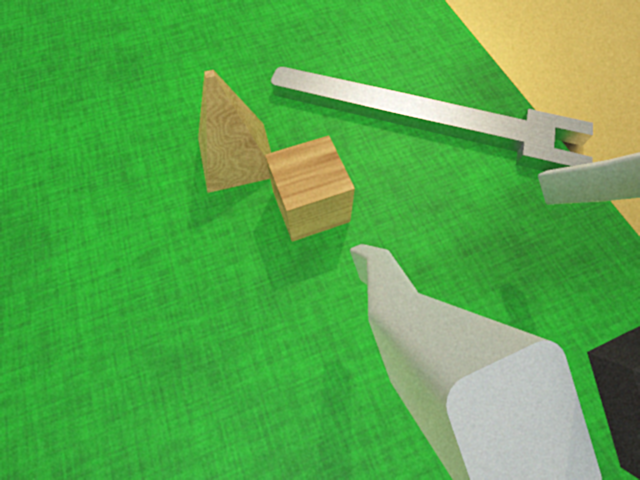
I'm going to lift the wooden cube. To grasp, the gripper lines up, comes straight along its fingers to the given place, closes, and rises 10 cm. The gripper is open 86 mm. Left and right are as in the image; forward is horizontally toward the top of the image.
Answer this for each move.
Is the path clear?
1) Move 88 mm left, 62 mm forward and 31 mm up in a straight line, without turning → Yes
